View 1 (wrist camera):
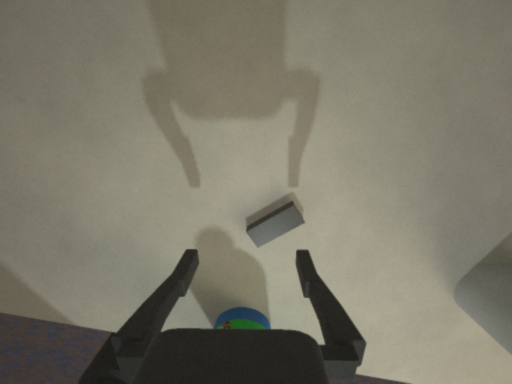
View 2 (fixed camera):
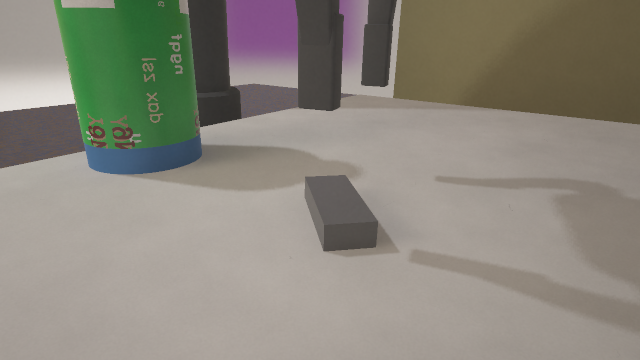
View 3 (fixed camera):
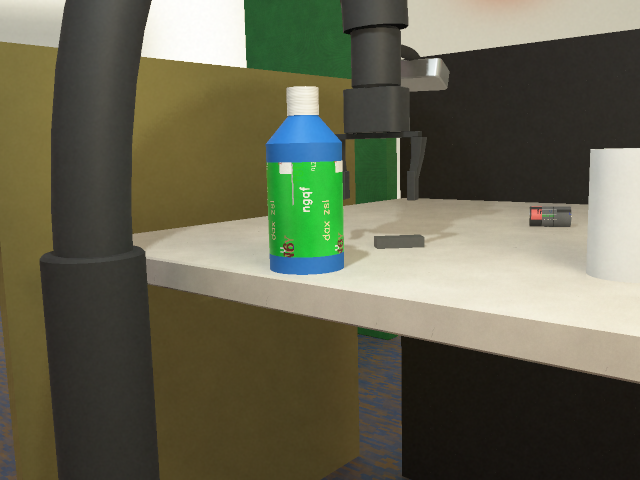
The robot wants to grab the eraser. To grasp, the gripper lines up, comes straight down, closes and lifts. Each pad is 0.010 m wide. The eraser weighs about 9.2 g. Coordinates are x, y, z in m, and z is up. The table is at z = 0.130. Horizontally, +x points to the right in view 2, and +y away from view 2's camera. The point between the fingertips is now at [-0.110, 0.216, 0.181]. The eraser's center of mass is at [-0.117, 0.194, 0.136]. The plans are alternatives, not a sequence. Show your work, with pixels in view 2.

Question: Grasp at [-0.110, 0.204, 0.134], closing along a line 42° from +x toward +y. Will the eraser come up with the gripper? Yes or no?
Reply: Open fingertips: [288, 224] and [397, 183]
Their height above the table: 0.004 m
Way in: clear.
The fingers overlap it by 0.007 m from their tips.
Width at the pads: 0.027 m
Once gripped, the pads press on it head-on.
Weight: about 9.2 g
Center of mass: [336, 207], 0.003 m horizontally from the middle of where it's gripped
The pads can hold that.
Answer: Yes

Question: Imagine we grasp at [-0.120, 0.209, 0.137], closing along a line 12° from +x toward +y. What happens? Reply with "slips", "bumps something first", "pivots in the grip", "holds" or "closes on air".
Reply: Open fingertips: [251, 195] and [398, 186]
Their height above the table: 0.007 m
Way in: clear.
The fingers overlap it by 0.004 m from their tips.
Width at the pads: 0.019 m
Once gripped, the pads press on it head-on.
Weight: about 9.2 g
Center of mass: [336, 207], 0.016 m horizontally from the middle of where it's gripped
The pads can hold that.
Answer: holds

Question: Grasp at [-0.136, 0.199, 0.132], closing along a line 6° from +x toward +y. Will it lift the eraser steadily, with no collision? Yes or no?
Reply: Open fingertips: [210, 210] and [368, 206]
Their height above the table: 0.002 m
Way in: clear.
The fingers overlap it by 0.009 m from their tips.
Width at the pads: 0.022 m
Once gripped, the pads press on it about 5° from head-on.
Weight: about 9.2 g
Center of mass: [336, 207], 0.007 m horizontally from the middle of where it's gripped
The pads can hold that.
Answer: Yes

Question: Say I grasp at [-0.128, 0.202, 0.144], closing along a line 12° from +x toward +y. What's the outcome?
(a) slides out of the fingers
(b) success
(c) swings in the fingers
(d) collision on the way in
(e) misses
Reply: Open fingertips: [228, 185] and [384, 176]
Their height above the table: 0.014 m
Way in: clear.
Between the pads: nothing. They close 0.003 m short of it.
Answer: e

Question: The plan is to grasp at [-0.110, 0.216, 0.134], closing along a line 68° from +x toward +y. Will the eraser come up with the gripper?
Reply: Open fingertips: [321, 221] and [366, 170]
Their height above the table: 0.004 m
Way in: a finger hits the eraser at [320, 217].
Answer: No.

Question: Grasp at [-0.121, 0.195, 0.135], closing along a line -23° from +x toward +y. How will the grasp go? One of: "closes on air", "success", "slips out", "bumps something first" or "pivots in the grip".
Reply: Open fingertips: [257, 193] and [408, 222]
Their height above the table: 0.005 m
Way in: clear.
The fingers overlap it by 0.006 m from their tips.
Width at the pads: 0.029 m
Once gripped, the pads press on it head-on.
Weight: about 9.2 g
Center of mass: [336, 207], 0.000 m horizontally from the middle of where it's gripped
The pads can hold that.
Answer: success
